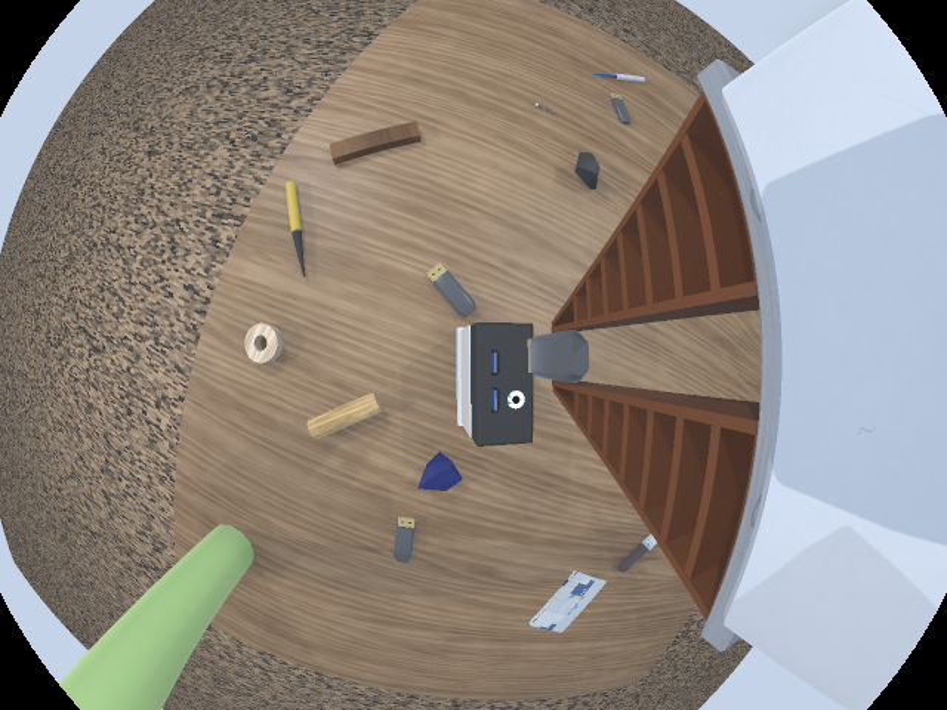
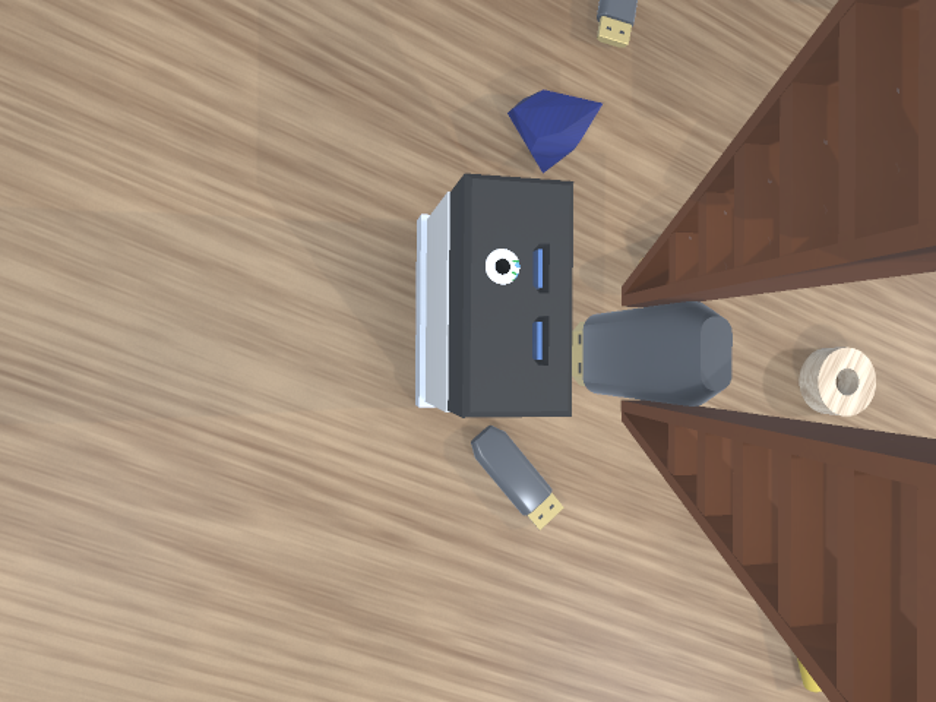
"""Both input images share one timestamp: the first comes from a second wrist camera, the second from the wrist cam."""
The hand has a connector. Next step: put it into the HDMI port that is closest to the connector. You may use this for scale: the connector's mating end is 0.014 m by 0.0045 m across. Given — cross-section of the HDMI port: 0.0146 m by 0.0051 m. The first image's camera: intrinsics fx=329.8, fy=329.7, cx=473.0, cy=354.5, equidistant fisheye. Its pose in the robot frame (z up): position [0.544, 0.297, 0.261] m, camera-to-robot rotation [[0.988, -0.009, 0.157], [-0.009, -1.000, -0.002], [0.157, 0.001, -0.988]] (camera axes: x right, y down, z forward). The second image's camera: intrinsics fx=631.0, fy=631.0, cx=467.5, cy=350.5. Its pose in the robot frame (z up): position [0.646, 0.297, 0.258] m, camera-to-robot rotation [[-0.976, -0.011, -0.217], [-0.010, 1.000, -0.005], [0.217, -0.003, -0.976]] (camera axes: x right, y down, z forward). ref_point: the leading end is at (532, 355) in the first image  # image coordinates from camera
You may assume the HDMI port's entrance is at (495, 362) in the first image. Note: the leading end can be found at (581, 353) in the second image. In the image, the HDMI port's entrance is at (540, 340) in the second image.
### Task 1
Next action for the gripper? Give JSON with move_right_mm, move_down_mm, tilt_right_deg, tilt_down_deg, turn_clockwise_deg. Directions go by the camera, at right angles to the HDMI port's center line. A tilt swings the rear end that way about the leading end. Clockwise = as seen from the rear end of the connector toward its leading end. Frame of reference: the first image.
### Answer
{"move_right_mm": -6.1, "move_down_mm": 3.9, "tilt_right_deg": 2, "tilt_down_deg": 0, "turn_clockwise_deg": 0}
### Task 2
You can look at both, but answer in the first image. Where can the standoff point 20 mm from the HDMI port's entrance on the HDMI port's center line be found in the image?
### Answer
(504, 363)
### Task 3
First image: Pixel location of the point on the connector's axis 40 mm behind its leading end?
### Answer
(570, 356)
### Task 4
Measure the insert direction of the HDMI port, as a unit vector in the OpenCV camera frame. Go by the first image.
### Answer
[-0.16, 0.00, 0.99]
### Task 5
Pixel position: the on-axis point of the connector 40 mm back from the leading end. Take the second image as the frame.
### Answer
(687, 353)
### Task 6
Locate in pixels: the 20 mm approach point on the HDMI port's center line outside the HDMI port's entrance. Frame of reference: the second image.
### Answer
(565, 339)
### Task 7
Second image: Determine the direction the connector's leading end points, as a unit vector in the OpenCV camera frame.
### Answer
[-0.25, 0.00, 0.97]
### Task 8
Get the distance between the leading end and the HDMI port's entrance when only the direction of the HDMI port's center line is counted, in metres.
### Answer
0.0449 m
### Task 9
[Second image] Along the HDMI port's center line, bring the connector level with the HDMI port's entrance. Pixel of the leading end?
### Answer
(520, 353)
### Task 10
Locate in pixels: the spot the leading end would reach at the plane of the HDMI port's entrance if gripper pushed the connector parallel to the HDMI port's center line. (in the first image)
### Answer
(506, 355)
